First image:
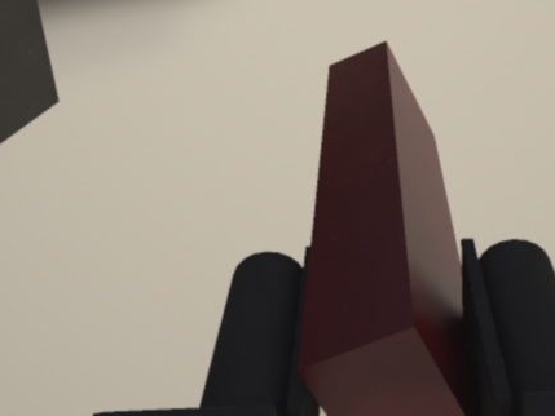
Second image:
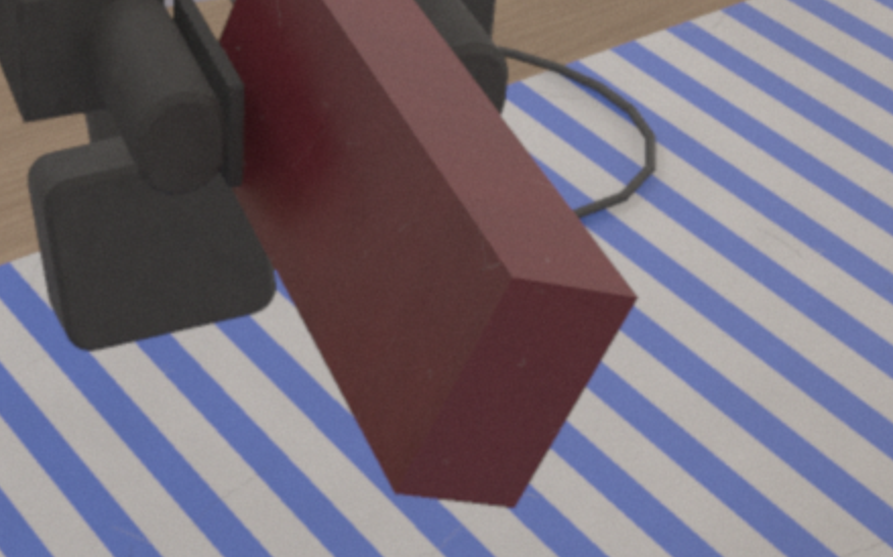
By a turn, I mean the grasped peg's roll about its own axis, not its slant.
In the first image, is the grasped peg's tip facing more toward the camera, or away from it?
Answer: Away

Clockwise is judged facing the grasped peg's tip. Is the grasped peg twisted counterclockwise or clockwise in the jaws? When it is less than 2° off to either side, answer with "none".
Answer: Clockwise

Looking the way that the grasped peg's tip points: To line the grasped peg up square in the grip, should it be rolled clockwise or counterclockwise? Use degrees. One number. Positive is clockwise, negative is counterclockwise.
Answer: 22

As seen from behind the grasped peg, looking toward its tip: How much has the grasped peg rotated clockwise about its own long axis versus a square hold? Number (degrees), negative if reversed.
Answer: -22
